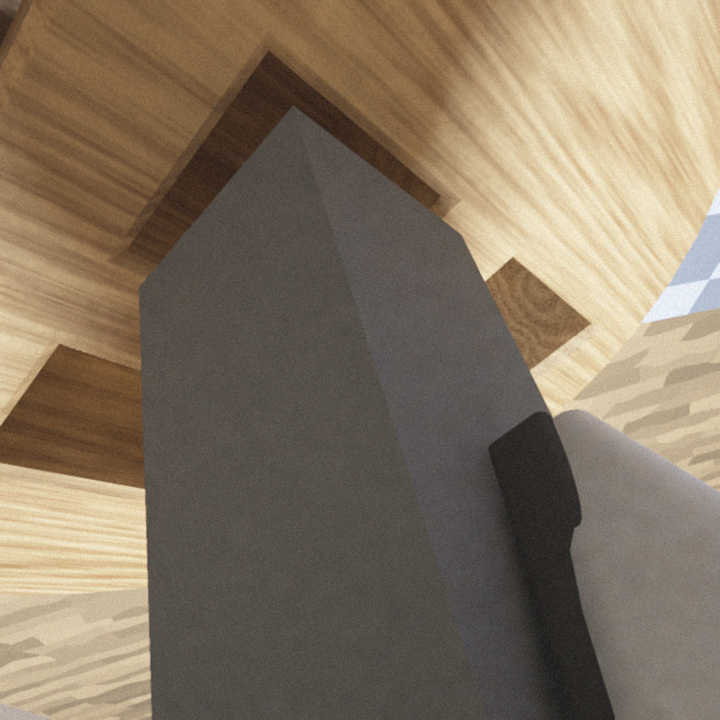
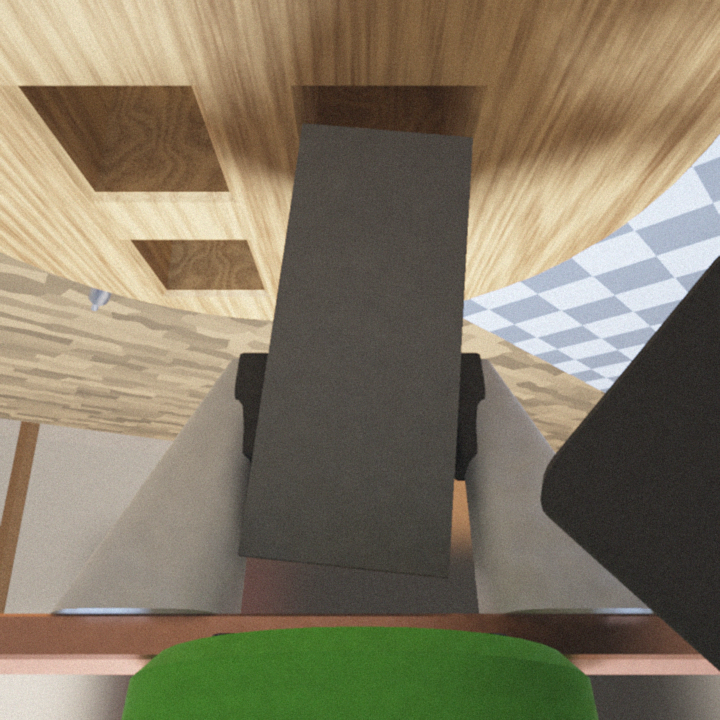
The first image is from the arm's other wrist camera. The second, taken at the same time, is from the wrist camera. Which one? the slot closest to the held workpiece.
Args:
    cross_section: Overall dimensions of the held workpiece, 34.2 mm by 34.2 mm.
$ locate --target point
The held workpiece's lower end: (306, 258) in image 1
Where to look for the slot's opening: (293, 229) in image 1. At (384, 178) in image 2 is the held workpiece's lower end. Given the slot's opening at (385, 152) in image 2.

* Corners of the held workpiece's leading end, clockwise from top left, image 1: (292, 104), (460, 233), (315, 353), (138, 286)
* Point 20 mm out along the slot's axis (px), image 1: (321, 316)
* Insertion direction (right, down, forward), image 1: [-0.26, -0.72, 0.64]
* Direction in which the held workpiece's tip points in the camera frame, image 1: [-0.24, -0.80, 0.55]
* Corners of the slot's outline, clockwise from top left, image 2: (301, 93), (476, 93), (450, 198), (314, 198)
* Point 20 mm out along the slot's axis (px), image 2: (386, 227)
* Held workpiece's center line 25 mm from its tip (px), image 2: (374, 278)
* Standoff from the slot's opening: 6.3 mm
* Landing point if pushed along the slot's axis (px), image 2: (383, 155)
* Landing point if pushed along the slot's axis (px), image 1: (298, 233)
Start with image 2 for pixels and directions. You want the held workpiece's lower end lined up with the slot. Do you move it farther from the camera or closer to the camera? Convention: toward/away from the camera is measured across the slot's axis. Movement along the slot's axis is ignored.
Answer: Closer
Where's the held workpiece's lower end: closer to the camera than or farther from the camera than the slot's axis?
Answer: Farther
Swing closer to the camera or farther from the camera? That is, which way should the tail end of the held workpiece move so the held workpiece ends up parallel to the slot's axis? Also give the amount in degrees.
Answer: 3° closer
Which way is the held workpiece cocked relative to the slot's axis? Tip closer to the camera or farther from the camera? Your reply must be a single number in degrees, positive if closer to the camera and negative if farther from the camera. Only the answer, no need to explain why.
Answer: 3
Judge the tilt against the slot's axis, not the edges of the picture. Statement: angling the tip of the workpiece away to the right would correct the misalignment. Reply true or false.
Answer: false
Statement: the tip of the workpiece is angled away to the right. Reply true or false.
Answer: true
